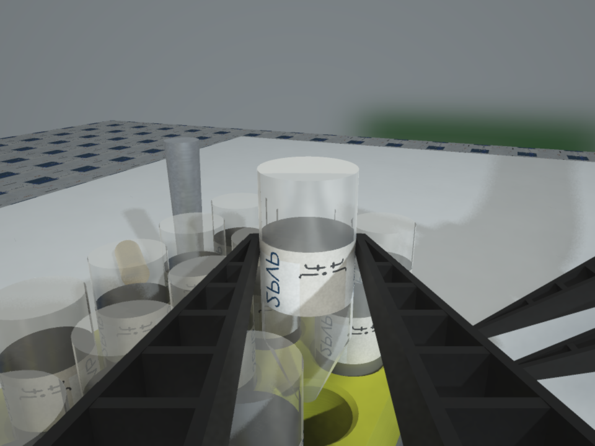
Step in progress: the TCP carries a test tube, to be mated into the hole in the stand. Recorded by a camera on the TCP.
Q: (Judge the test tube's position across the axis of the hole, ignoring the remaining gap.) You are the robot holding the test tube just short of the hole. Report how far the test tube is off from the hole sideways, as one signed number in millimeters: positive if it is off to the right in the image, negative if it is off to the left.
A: -1 mm

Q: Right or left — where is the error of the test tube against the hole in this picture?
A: Left

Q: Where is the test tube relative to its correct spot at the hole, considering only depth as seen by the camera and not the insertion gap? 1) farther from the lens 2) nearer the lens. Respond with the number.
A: 1

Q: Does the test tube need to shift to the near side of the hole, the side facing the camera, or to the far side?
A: near

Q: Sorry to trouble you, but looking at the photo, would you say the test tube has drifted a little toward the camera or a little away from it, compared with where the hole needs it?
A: away
